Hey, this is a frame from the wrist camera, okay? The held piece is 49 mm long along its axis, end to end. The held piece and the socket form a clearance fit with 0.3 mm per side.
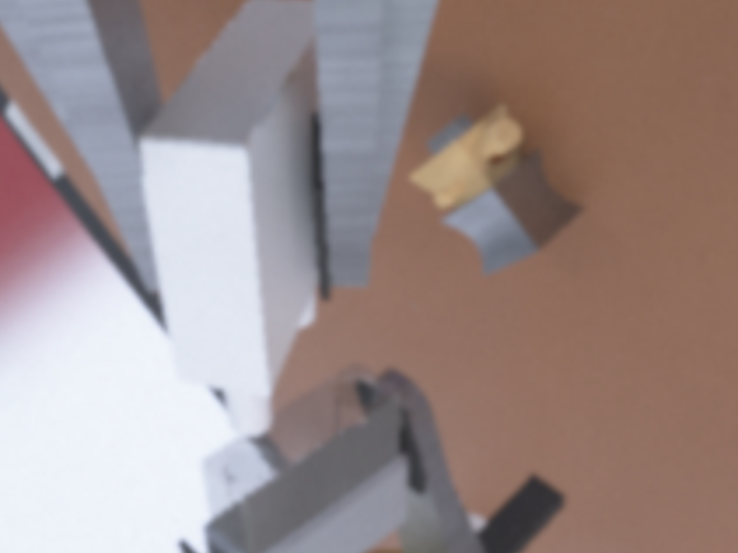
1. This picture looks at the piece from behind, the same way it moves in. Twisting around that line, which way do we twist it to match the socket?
Clockwise.

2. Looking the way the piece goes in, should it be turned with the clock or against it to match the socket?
With it

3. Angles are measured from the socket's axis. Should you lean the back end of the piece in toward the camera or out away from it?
away

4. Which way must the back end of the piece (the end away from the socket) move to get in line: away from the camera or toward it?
Away from the camera

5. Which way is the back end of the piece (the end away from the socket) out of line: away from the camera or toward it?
Toward it

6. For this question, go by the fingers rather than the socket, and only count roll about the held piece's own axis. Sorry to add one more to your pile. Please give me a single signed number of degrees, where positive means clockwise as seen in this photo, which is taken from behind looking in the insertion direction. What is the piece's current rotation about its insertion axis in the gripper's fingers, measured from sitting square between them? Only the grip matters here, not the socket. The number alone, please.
14.5

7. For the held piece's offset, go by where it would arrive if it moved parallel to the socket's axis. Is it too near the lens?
Yes

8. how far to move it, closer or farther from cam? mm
farther, 1.7 mm

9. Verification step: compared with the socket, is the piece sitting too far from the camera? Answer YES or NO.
NO

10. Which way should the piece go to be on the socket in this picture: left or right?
right
